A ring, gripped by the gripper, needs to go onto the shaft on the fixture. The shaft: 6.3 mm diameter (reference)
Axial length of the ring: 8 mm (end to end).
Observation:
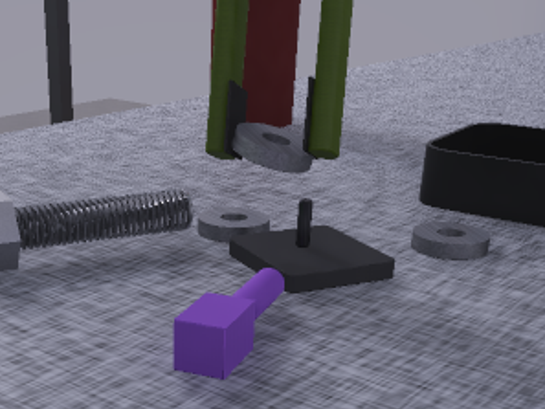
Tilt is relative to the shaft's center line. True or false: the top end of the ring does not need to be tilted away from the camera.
False
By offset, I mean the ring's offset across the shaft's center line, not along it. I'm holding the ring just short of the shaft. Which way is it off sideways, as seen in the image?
Left.
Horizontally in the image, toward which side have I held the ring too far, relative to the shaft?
The left.
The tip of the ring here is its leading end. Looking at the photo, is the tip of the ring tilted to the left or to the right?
To the left.
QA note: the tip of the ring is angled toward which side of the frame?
Left
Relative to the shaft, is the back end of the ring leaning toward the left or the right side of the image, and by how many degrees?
Toward the right side, 15 degrees
